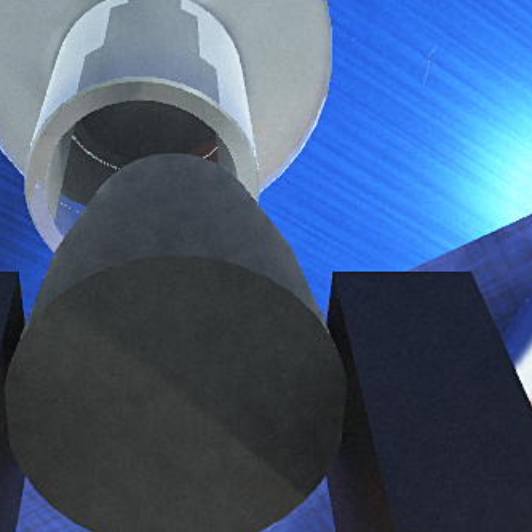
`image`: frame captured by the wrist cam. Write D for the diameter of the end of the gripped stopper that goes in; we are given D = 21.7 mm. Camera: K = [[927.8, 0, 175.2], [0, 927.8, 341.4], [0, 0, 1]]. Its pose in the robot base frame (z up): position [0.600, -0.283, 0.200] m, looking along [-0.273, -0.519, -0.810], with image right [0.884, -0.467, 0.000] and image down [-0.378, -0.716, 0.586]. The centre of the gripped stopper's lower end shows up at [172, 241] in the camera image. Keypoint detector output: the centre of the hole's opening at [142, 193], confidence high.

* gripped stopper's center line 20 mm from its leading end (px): [174, 334]
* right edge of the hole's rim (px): [238, 196]
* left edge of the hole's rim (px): [45, 189]
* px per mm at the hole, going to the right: 8.8
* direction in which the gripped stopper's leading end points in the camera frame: [-0.01, -0.46, 0.89]
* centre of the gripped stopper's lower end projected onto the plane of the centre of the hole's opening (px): [172, 167]
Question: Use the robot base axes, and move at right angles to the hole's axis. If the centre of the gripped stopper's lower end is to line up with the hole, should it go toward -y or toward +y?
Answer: -y
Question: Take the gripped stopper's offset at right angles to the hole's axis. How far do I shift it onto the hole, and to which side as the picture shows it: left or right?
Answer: 3 mm to the left
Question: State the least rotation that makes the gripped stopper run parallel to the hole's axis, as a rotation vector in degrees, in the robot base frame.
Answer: [7, -4, 0]
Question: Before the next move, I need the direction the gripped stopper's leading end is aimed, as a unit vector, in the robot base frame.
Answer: [-0.08, -0.12, -0.99]
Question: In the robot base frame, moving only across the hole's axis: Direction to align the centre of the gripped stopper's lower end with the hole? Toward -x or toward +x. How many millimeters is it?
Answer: 5 mm -x
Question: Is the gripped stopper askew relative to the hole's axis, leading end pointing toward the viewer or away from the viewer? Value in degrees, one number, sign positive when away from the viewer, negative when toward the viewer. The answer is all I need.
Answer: 8
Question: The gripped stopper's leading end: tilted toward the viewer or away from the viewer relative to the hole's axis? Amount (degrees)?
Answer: 8° away
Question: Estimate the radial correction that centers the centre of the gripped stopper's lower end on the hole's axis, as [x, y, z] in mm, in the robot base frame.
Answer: [-4.6, -1.2, 0.0]
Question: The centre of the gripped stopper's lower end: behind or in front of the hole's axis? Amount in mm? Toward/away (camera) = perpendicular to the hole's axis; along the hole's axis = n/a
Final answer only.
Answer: 3 mm in front
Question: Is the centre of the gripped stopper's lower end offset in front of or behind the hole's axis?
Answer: in front
